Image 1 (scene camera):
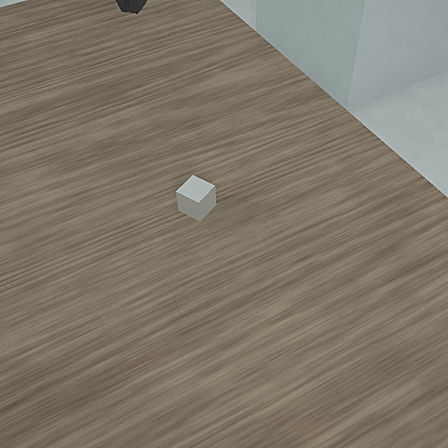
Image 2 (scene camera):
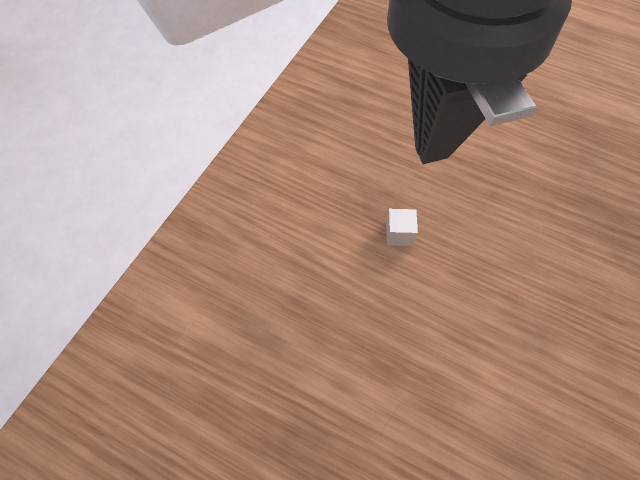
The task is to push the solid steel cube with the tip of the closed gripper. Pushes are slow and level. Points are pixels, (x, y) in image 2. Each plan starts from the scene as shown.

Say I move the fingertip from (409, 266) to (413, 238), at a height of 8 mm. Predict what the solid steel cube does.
It slides, and turns counterclockwise by about 20° (seen from above).

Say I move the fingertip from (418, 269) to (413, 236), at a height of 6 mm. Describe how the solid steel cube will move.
It slides, and turns counterclockwise by about 25° (seen from above).

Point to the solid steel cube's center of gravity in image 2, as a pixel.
(401, 227)

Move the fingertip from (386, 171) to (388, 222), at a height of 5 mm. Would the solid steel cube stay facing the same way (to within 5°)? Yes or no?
No

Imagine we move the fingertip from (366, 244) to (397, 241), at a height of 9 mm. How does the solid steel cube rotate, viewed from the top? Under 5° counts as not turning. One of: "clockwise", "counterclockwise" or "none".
counterclockwise

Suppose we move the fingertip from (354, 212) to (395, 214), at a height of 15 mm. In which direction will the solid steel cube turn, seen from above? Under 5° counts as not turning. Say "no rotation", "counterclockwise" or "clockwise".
clockwise

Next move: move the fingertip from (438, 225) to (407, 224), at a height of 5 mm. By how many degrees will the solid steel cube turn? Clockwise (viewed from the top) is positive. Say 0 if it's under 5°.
-19

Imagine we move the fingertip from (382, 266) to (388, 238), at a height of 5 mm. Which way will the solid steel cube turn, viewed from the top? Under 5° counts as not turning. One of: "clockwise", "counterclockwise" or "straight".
clockwise

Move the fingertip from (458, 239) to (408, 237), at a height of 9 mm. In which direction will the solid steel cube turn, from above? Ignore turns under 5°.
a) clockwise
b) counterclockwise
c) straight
a
